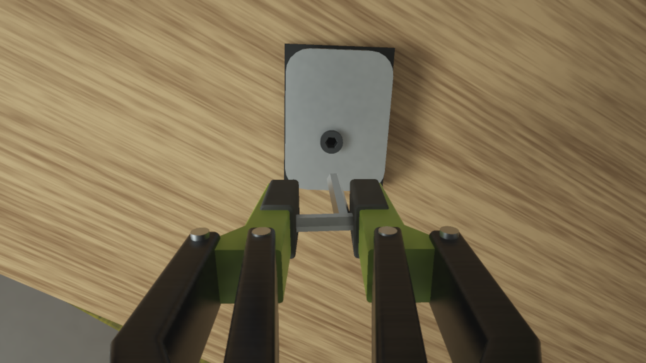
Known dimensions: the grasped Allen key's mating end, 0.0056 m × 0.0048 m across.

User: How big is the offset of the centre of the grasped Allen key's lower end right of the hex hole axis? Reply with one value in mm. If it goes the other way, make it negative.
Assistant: 0.0

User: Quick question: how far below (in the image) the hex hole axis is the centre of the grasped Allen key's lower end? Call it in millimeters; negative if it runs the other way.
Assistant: 5.7

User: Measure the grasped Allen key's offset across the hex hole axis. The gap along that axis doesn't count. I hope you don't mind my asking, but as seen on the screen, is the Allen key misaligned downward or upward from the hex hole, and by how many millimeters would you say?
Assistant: Downward, 5.7 mm

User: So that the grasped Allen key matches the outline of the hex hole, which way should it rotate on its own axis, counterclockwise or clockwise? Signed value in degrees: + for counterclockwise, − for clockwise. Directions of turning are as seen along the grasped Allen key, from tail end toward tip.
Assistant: -2

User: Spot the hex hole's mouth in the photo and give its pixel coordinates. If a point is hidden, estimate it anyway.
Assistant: (331, 142)

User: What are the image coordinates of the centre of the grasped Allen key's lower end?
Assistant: (333, 178)

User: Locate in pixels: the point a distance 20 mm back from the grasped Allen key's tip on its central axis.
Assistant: (337, 195)

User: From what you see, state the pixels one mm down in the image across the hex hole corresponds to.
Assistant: 1.9

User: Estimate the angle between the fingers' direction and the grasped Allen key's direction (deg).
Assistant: 3

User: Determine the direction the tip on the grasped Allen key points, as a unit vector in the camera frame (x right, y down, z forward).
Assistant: [-0.06, -0.32, 0.95]

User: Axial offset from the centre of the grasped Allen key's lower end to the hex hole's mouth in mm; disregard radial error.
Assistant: Unclear from nearly end-on: roughly 25 to 47 mm. A look from the side would settle it.

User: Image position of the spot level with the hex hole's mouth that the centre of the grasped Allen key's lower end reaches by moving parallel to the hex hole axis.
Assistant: (331, 153)
